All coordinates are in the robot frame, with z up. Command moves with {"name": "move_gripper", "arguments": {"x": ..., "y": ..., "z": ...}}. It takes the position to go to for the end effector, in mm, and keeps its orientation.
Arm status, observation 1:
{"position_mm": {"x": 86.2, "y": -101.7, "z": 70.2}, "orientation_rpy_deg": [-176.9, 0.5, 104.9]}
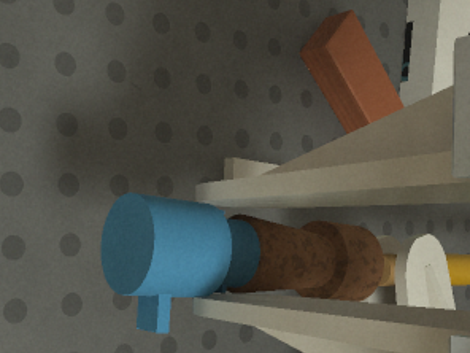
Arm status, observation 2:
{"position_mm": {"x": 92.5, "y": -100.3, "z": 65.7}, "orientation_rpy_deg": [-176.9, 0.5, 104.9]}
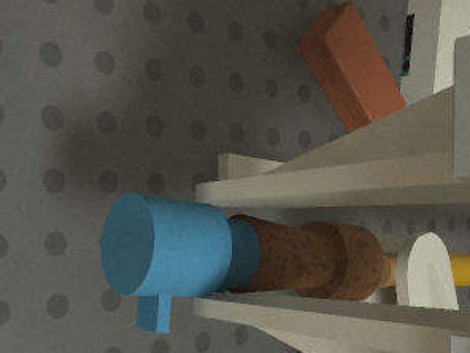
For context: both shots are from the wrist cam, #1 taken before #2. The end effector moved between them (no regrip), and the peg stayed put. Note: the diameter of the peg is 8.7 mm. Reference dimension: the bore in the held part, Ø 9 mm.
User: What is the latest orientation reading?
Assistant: [-176.9, 0.5, 104.9]

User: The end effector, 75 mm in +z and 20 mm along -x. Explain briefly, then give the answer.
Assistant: Now at {"x": 92.5, "y": -100.3, "z": 65.7}
Move by {"x": -20.0, "y": 0.0, "z": 75.0}
x: 92.5 - 20.0 = 72.5
y: -100.3 + 0.0 = -100.3
z: 65.7 + 75.0 = 140.7
So: {"name": "move_gripper", "arguments": {"x": 72.5, "y": -100.3, "z": 140.7}}

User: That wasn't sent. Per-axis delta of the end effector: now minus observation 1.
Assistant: {"x": 6.3, "y": 1.4, "z": -4.5}
